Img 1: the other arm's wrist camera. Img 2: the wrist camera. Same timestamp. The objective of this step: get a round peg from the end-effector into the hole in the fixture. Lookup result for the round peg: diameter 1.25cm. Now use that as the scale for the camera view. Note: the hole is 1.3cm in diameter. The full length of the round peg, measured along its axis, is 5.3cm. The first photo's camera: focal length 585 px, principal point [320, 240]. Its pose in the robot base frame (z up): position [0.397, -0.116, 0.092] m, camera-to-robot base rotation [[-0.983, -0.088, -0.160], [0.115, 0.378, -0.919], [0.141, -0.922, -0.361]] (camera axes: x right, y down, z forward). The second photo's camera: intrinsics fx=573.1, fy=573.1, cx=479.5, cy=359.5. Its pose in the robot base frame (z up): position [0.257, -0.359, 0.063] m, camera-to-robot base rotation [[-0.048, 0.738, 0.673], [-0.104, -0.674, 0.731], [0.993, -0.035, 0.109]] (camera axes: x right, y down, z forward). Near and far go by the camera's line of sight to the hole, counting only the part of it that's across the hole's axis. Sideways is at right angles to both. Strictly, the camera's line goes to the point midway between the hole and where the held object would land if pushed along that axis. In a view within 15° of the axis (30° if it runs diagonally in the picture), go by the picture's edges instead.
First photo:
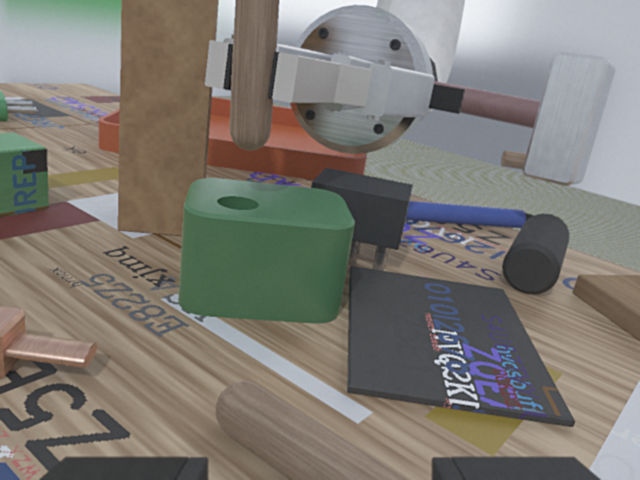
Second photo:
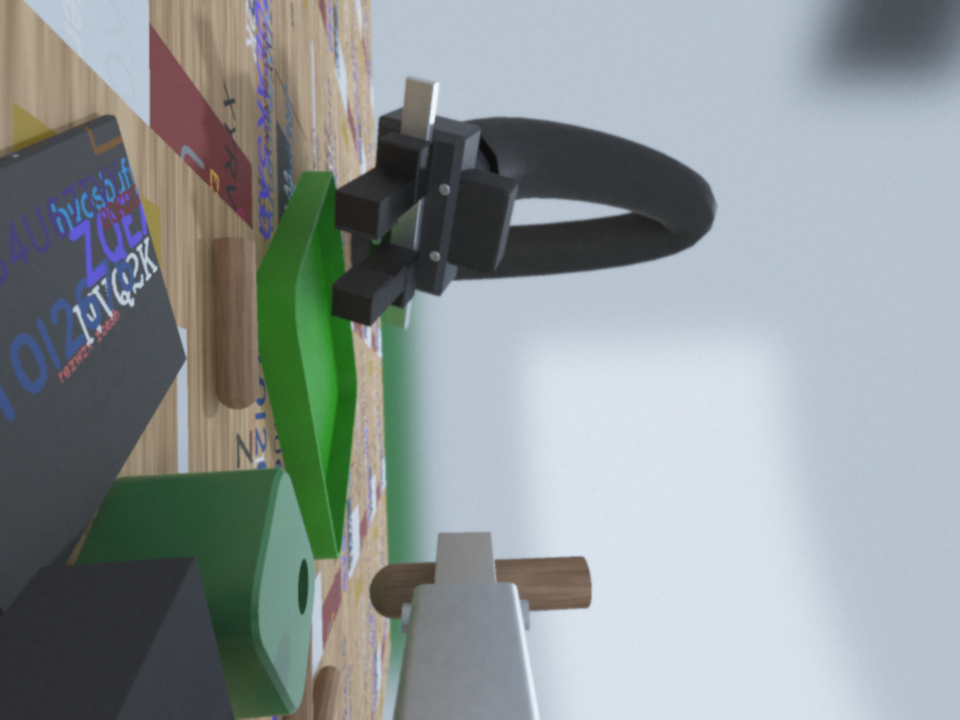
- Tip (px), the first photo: [249, 149]
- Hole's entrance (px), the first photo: [238, 202]
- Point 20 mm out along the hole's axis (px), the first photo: [244, 139]
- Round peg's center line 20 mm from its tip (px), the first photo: [252, 82]
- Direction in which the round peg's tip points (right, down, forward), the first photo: [-0.10, 0.93, 0.36]
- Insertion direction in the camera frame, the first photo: [-0.14, 0.92, 0.36]
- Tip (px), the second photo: [369, 591]
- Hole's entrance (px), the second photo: [303, 586]
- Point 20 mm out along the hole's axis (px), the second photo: [386, 580]
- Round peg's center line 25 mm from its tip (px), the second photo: [472, 587]
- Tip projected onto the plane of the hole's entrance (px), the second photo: [300, 597]
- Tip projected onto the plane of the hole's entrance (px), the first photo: [244, 199]

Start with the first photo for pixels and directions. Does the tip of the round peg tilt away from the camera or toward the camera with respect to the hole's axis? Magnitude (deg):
1° toward

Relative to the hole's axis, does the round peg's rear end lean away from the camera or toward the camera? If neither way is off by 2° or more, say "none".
none

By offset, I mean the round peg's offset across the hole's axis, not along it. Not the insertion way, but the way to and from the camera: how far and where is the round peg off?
4 mm too far from the camera

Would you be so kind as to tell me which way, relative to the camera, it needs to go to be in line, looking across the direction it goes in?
Toward the camera

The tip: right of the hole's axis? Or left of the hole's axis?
Right

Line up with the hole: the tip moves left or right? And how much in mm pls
2 mm left

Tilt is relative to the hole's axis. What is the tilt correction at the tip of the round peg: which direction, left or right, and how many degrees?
Left, 2°

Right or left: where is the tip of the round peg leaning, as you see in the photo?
right

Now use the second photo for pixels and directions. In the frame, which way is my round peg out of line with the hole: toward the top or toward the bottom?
bottom

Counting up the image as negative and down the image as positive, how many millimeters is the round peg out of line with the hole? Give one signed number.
+2 mm
